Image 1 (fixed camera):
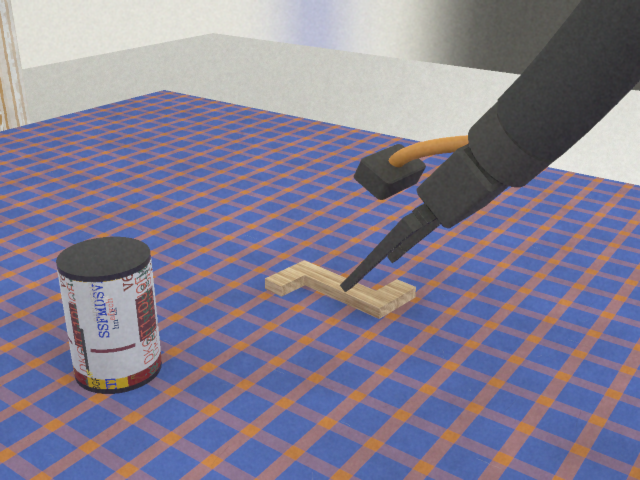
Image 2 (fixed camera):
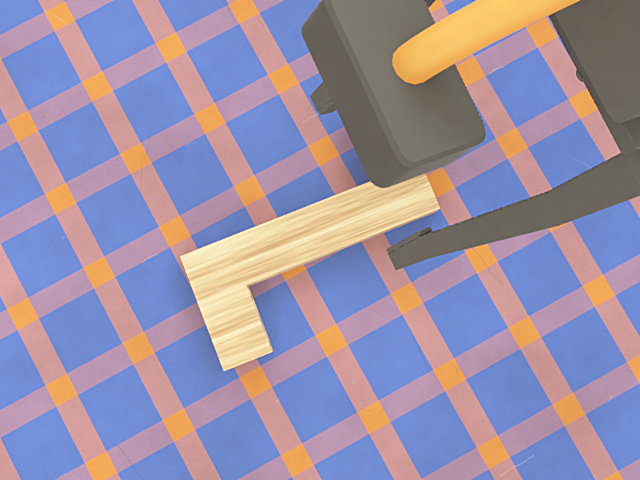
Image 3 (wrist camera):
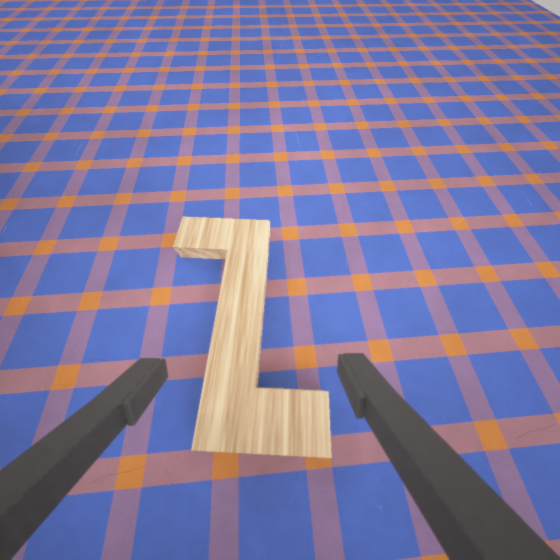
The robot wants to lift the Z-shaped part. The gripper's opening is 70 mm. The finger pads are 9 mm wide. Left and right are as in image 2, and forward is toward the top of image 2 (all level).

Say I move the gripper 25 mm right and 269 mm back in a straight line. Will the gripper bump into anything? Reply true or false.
true
